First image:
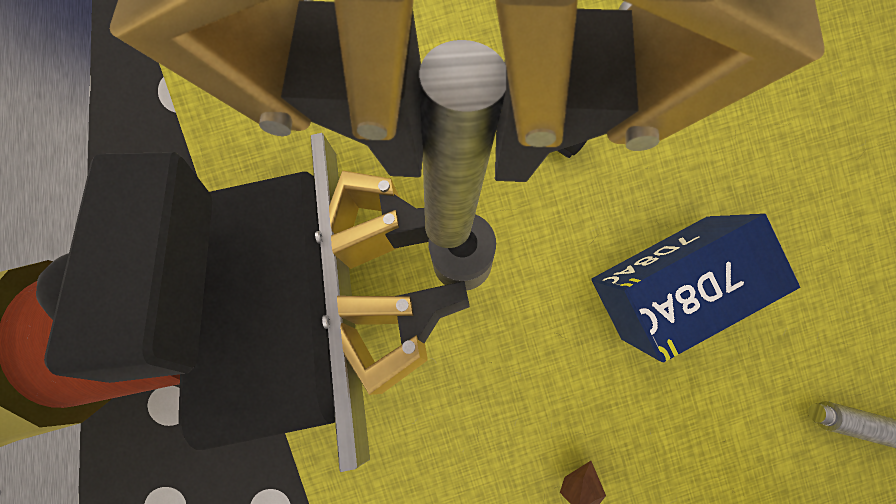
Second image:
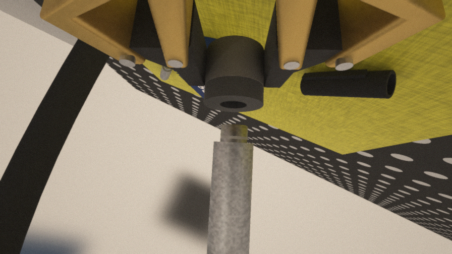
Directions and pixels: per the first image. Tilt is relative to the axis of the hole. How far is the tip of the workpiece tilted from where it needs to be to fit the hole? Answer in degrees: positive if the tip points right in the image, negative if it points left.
-4°

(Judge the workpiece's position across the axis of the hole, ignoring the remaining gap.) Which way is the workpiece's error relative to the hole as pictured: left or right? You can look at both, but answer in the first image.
Left
